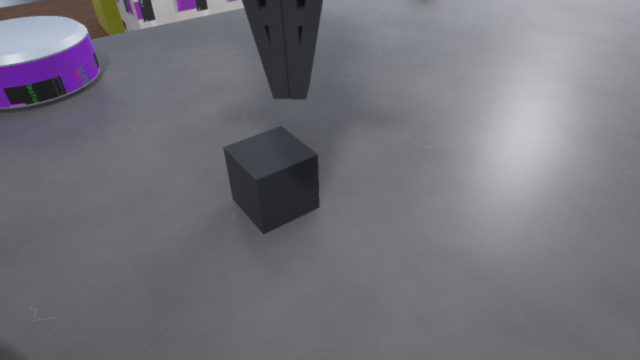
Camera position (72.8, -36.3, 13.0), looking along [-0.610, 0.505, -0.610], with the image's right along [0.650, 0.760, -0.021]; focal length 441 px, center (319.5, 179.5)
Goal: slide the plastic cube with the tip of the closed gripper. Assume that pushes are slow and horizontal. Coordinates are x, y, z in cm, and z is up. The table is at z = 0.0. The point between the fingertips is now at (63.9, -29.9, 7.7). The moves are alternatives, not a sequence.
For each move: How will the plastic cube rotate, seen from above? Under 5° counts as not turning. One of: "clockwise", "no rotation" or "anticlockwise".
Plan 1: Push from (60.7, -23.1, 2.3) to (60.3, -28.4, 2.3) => clockwise
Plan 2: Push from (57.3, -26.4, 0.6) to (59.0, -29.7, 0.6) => anticlockwise
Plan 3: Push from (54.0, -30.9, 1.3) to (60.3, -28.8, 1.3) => anticlockwise
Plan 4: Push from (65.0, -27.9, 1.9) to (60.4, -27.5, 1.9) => anticlockwise
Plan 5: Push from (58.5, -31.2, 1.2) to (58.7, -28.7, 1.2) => clockwise
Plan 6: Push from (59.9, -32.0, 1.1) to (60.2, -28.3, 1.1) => anticlockwise
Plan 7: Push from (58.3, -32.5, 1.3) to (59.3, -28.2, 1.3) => clockwise
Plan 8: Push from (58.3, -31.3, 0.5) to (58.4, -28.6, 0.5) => clockwise
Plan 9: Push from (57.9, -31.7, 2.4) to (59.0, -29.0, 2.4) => clockwise
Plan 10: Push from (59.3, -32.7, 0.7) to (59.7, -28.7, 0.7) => no rotation
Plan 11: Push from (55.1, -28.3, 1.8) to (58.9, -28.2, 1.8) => no rotation
